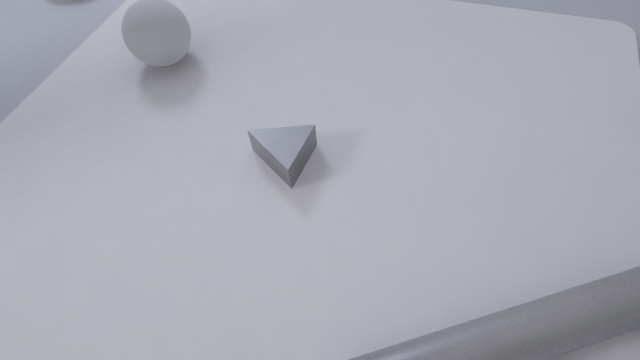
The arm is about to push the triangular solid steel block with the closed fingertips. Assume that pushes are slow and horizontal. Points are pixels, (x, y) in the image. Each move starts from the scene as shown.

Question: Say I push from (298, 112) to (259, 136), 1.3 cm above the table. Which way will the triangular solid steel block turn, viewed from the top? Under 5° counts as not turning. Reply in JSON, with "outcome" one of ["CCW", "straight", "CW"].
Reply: {"outcome": "CCW"}

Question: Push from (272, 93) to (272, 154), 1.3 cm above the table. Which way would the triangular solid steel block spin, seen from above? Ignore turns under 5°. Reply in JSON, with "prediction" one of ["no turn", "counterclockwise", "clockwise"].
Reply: {"prediction": "counterclockwise"}

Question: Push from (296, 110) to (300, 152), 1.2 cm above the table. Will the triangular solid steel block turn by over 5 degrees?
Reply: Yes
